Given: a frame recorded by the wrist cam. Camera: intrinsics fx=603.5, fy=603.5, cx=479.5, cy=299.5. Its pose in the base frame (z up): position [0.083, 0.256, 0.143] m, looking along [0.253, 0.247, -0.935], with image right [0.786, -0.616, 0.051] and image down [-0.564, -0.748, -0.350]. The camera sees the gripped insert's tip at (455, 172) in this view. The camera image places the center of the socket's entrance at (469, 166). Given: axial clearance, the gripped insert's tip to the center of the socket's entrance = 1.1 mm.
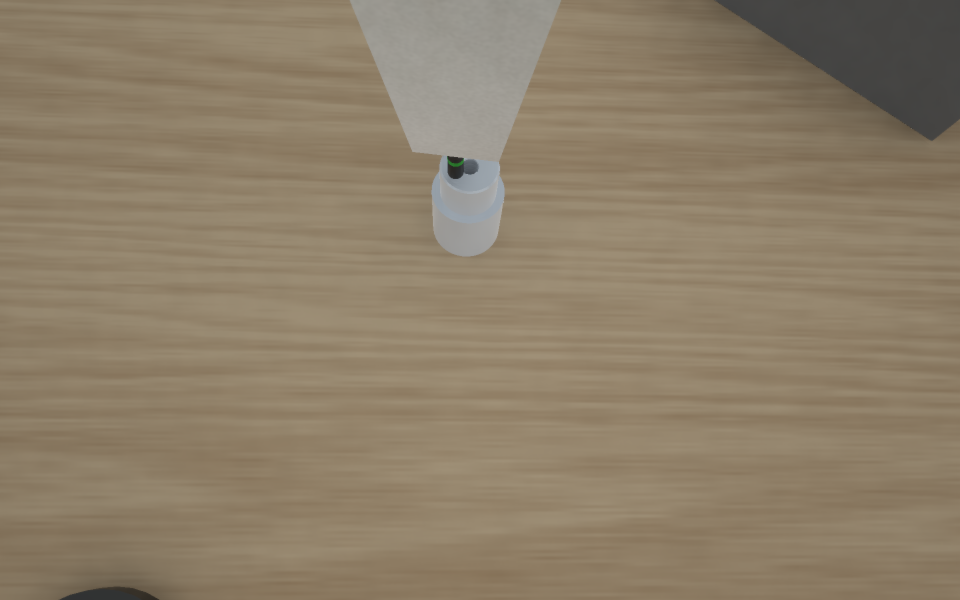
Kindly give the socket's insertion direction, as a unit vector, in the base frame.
[0.00, 0.00, -1.00]
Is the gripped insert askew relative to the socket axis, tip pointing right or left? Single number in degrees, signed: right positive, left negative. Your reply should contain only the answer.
0
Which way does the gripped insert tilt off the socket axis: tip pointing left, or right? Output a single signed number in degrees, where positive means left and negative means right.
0
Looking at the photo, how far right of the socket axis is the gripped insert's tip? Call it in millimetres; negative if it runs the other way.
-3.1
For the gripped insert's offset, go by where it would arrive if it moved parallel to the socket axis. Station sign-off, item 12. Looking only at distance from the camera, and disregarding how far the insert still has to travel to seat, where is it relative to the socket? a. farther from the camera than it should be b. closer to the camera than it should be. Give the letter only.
b
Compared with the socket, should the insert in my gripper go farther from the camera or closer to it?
It should go farther from the camera.
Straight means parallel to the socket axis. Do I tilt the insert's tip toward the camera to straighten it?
Yes.
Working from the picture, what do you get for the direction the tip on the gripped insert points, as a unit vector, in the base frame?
[0.07, 0.08, -0.99]
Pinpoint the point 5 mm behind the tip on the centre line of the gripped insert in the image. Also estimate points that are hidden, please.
(455, 161)
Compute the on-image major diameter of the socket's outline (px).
17
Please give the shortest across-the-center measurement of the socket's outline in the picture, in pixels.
15
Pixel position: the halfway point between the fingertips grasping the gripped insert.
(460, 119)
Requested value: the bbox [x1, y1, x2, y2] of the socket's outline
[461, 159, 478, 174]
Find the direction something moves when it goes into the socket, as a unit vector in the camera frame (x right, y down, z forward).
[-0.05, 0.35, 0.94]
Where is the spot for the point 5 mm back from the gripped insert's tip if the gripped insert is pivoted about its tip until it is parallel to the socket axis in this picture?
(455, 159)
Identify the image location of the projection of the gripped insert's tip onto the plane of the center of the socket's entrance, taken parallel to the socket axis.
(455, 174)
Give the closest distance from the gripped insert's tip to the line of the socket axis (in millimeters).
3.9
